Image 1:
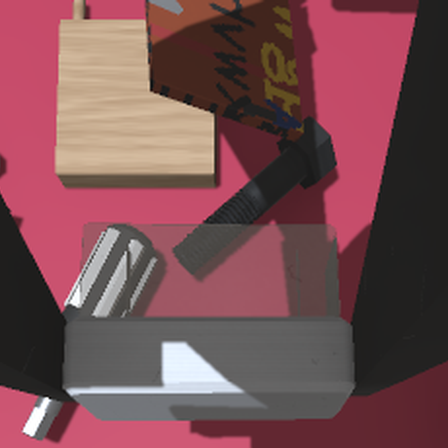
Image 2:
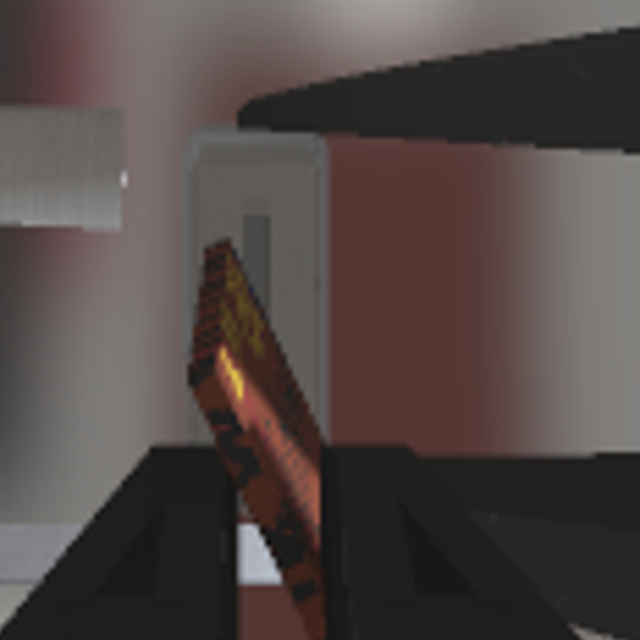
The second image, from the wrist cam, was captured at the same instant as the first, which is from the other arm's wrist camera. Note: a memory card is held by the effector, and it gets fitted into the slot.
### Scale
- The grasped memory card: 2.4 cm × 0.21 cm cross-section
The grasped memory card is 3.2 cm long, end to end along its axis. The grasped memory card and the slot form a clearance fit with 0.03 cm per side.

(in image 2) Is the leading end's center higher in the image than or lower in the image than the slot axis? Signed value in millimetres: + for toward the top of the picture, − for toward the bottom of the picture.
3
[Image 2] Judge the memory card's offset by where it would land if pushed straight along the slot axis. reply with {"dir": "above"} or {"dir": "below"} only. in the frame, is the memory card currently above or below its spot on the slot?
{"dir": "above"}
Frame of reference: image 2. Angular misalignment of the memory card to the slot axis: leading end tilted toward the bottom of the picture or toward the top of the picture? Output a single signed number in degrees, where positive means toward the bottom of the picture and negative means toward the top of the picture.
-4
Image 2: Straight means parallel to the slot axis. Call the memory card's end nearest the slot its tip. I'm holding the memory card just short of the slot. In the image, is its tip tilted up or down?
Up
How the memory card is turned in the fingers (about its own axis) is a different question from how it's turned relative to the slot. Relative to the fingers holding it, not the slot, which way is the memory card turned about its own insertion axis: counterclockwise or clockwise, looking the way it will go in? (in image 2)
Counterclockwise
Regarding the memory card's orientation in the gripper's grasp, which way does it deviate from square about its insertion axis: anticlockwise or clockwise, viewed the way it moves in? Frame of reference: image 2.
Anticlockwise
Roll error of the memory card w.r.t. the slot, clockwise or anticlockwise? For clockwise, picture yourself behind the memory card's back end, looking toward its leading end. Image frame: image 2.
Anticlockwise
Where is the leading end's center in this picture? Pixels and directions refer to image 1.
[231, 114]
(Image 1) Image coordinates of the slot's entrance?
[213, 249]
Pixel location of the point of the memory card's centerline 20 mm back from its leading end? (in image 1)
[221, 3]
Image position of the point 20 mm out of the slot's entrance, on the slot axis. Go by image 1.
[213, 130]
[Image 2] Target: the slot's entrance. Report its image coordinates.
[255, 342]
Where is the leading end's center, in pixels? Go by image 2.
[278, 371]
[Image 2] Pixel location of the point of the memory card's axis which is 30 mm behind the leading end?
[284, 533]
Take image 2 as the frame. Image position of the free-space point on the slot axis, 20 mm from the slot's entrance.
[255, 402]
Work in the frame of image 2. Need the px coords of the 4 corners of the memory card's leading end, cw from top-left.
[205, 246], [228, 235], [350, 493], [327, 503]
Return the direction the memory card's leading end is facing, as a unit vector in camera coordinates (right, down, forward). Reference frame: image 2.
[0.00, -0.10, 1.00]
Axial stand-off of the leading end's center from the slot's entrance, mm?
21 mm
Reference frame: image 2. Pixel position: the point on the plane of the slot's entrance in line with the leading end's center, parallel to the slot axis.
[275, 312]
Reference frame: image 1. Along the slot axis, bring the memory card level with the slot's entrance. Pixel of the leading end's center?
[233, 242]
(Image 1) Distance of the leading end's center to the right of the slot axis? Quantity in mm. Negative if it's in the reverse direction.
3
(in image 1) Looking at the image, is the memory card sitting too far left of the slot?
No
